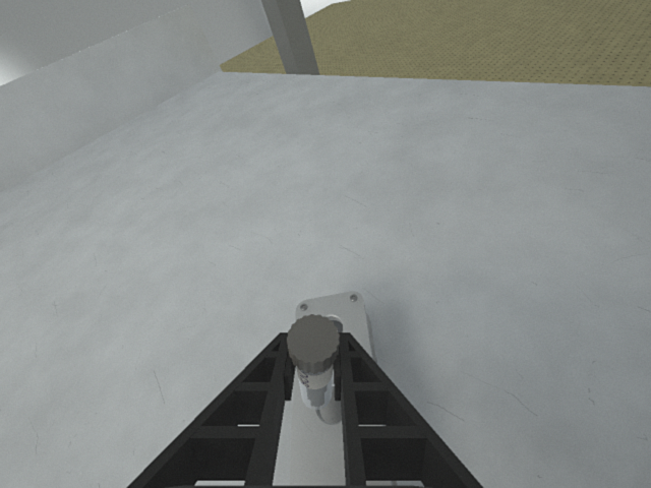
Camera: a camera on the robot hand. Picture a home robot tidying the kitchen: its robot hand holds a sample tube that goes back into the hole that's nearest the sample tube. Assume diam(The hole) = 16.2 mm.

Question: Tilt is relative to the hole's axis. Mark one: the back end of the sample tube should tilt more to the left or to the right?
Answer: left

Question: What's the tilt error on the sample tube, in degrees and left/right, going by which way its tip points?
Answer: 16° left

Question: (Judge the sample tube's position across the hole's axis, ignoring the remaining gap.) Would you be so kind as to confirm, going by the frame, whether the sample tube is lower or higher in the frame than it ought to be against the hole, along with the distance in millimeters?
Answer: Higher, 2.7 mm

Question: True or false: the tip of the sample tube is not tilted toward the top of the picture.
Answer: True

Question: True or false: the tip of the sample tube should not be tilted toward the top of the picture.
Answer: False

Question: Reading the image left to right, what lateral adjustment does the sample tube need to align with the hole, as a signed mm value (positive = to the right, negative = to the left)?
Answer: +5.8 mm

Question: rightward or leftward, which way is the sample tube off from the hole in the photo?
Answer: leftward

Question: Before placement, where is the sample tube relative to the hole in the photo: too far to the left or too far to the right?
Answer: It's too far to the left.
